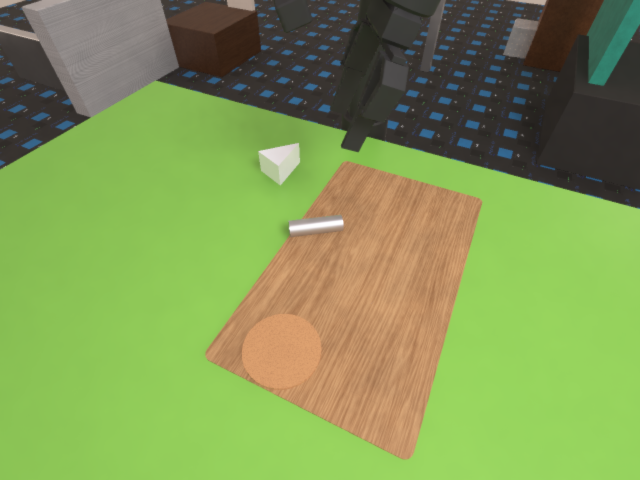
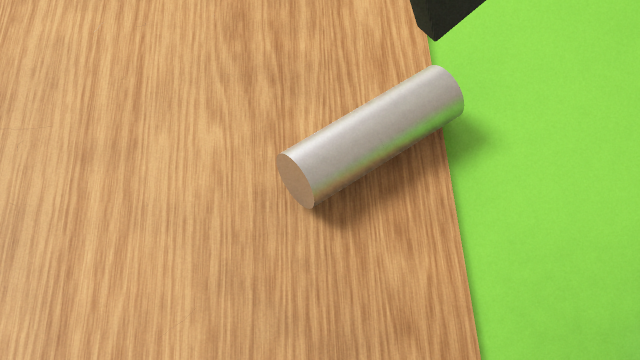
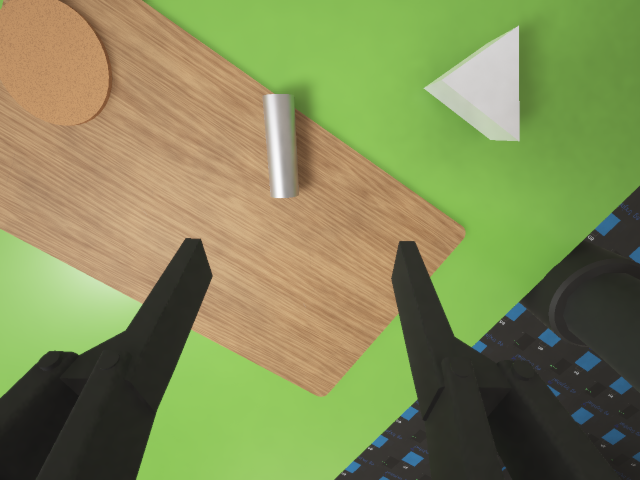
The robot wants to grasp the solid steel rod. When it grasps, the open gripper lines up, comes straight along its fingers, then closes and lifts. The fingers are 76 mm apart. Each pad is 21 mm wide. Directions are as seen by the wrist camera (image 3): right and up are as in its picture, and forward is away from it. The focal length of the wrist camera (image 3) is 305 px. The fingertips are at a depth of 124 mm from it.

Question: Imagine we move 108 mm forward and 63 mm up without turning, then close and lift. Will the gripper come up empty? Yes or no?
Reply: Yes

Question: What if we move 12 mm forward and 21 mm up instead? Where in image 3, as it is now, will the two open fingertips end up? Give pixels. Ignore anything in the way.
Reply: (217, 209) and (388, 211)

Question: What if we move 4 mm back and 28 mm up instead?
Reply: (203, 187) and (397, 189)
